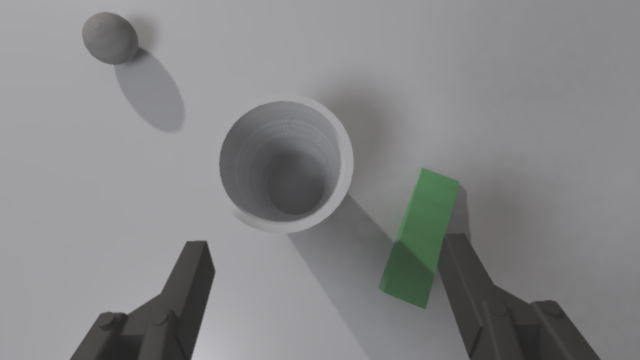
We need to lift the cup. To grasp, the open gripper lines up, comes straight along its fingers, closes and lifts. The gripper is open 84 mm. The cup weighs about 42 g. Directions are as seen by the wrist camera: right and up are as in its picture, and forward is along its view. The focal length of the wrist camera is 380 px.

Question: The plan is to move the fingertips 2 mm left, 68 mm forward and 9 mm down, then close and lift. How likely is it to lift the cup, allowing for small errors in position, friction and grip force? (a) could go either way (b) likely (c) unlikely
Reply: c

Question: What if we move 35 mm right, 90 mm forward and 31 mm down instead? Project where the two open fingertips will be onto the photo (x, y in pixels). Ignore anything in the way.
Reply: [312, 277] and [451, 273]

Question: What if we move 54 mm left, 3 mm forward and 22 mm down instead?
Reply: [70, 312] and [293, 306]
